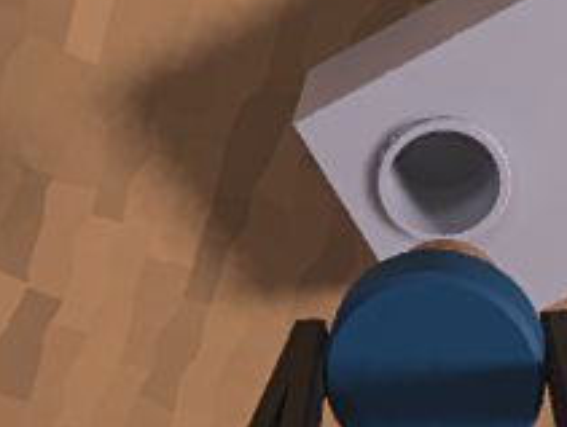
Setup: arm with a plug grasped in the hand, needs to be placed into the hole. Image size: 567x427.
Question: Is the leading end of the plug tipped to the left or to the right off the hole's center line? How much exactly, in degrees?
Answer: Right, 6 deg
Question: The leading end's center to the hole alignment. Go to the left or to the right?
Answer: Right
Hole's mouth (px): (443, 183)
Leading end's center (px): (446, 295)
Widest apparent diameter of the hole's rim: 113 px
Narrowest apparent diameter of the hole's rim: 105 px
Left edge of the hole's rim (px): (387, 187)
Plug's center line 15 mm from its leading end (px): (438, 343)
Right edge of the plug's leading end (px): (507, 294)
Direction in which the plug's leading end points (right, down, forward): [0.09, -0.20, 0.98]
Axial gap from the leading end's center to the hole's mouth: 44.5 mm
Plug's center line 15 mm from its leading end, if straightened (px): (449, 347)
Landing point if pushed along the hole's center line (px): (439, 183)
